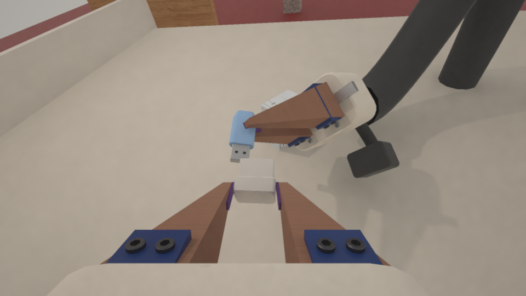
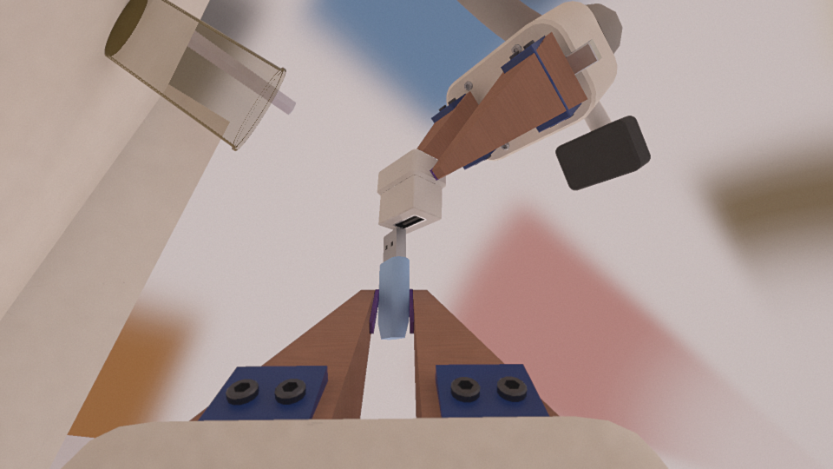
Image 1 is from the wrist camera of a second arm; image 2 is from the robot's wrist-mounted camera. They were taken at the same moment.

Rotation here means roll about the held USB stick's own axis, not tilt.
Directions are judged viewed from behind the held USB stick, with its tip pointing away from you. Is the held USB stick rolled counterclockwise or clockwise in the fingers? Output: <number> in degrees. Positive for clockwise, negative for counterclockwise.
27
